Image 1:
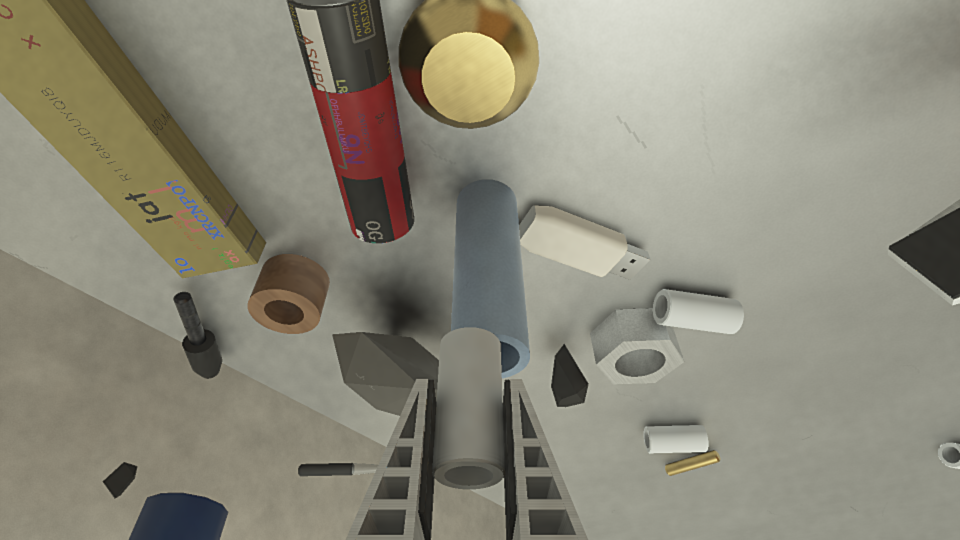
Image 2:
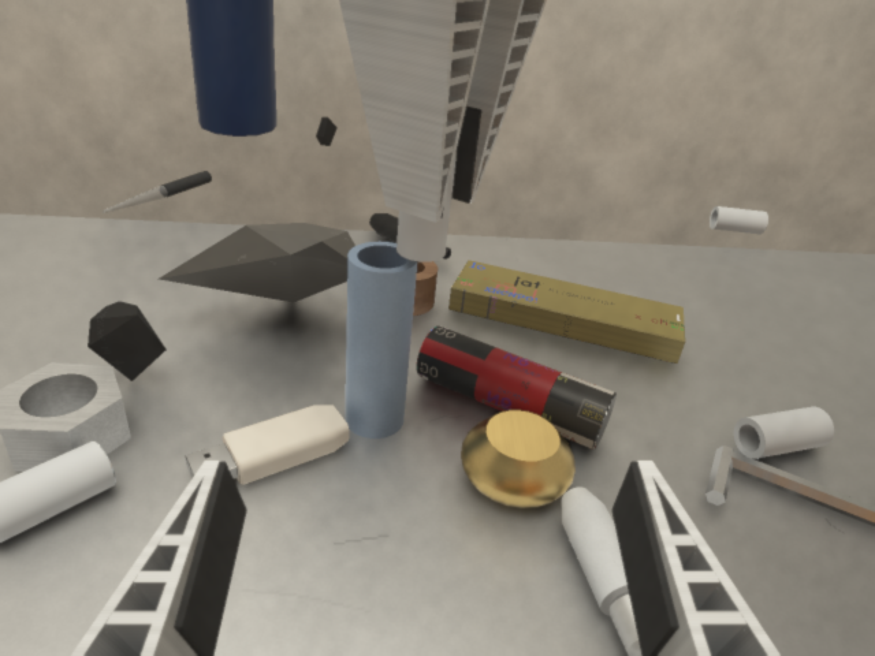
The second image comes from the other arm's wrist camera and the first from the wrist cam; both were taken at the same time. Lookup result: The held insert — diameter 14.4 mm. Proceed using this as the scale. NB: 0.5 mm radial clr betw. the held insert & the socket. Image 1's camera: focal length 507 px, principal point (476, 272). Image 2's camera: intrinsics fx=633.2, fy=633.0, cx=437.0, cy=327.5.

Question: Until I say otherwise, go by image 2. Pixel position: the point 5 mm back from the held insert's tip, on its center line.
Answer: (422, 235)
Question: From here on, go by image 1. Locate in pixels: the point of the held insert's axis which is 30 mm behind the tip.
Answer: (468, 470)
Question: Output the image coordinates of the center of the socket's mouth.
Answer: (489, 358)
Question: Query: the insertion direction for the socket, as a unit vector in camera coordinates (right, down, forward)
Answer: [0.00, -0.72, 0.70]
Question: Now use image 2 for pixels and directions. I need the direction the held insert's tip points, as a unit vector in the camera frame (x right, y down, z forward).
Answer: [-0.09, 0.84, 0.54]
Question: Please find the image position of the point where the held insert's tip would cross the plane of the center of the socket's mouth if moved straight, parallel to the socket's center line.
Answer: (420, 261)
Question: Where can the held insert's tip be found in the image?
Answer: (421, 250)
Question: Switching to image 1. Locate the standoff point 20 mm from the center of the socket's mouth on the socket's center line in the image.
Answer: (491, 430)
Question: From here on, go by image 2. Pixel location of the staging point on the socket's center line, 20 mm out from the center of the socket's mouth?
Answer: (386, 192)
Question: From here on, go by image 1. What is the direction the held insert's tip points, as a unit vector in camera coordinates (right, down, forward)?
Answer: [0.00, -0.72, 0.70]
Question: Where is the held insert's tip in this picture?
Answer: (470, 346)
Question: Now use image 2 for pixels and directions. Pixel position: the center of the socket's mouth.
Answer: (383, 256)
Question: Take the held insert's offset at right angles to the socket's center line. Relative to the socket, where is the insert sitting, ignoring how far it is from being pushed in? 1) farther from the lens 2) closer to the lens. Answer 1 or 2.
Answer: 2
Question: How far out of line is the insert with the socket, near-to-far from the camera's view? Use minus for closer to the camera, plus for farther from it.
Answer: -1.2 mm
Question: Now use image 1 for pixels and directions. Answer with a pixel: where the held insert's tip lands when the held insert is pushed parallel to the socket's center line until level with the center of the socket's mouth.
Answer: (470, 334)
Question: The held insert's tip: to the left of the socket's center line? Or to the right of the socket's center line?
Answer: Left
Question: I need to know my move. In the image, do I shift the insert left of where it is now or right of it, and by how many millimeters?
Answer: Right of it, 4.9 mm
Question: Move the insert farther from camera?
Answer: Yes
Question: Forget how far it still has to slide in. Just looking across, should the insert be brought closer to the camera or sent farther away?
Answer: farther away
